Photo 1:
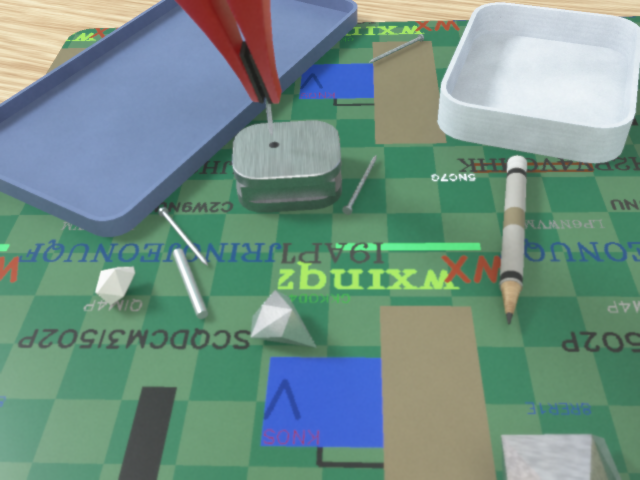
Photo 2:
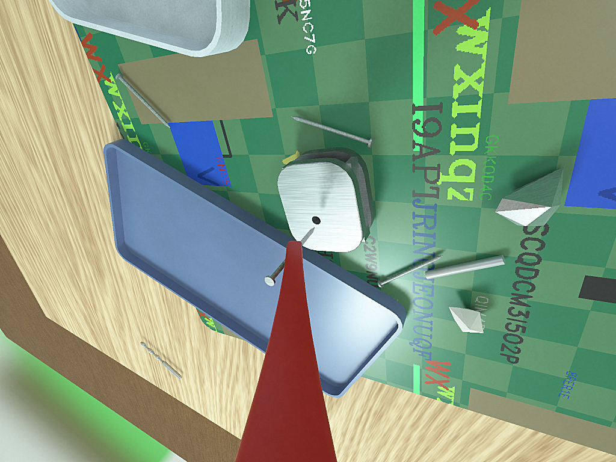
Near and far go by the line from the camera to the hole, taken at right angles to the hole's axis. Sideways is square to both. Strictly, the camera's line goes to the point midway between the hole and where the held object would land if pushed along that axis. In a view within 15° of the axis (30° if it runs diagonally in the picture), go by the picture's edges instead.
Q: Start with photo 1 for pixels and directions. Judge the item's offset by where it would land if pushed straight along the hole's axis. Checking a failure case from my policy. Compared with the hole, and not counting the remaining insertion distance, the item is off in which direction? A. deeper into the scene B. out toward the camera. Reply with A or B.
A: B

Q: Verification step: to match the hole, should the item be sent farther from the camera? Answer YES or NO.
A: YES

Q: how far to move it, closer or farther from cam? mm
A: farther, 1.9 mm
